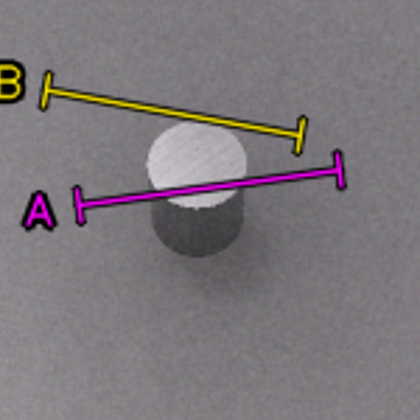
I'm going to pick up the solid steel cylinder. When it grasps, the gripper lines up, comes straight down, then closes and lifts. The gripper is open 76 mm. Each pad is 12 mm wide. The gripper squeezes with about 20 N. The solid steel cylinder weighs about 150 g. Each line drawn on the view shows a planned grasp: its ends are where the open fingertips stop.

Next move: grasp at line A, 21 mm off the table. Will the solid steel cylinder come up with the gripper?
Yes.
